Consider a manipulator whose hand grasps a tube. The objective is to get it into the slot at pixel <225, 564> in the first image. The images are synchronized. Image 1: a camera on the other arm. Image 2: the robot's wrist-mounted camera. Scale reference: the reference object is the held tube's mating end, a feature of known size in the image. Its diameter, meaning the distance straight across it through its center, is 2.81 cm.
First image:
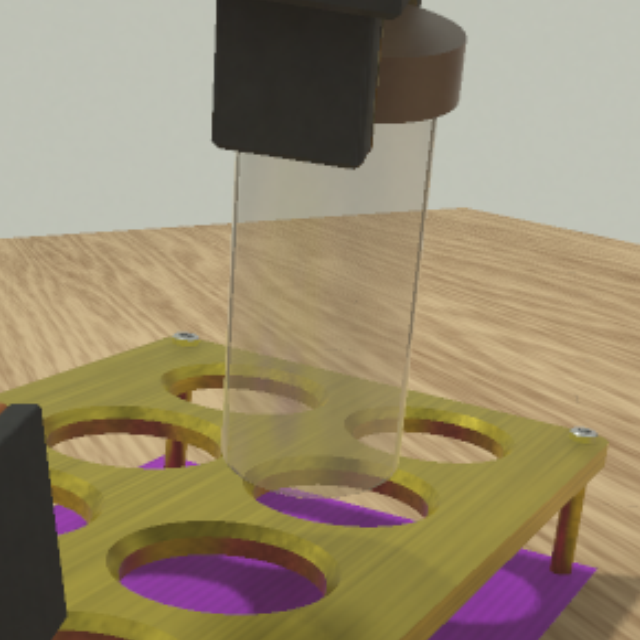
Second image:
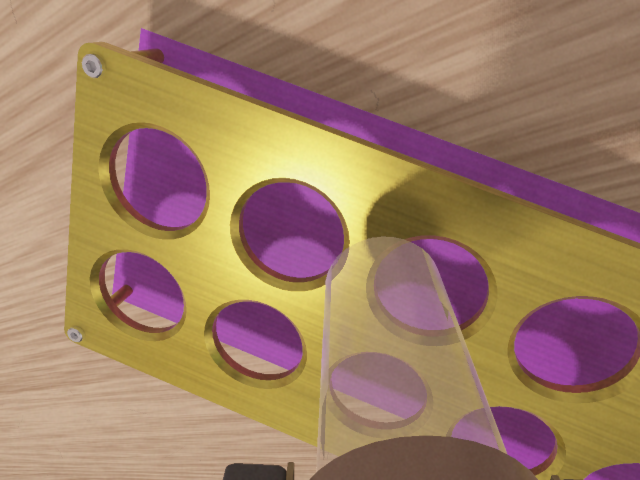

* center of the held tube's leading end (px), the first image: x=311, y=456
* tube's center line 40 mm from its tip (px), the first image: x=329, y=222
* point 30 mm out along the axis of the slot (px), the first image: x=244, y=379
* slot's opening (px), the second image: x=429, y=293
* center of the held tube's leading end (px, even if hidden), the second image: x=382, y=286
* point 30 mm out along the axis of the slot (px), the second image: x=424, y=363
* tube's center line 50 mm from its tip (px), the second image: x=408, y=457
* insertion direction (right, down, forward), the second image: [0.23, -0.42, 0.88]
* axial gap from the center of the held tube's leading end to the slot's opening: 15.4 mm
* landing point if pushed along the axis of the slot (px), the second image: x=388, y=257
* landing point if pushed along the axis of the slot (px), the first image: x=300, y=545
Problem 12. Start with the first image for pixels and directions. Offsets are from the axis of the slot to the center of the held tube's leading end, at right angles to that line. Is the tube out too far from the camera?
Yes
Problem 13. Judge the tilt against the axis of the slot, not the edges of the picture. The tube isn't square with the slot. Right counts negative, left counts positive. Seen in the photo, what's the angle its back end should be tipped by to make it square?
-2.0°
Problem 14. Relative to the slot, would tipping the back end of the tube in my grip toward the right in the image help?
Yes
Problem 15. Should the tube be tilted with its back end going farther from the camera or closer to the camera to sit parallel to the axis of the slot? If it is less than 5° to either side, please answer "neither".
farther
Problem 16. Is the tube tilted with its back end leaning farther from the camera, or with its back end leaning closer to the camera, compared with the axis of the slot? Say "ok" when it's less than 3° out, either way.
closer
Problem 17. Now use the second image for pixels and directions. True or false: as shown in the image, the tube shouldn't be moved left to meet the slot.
True
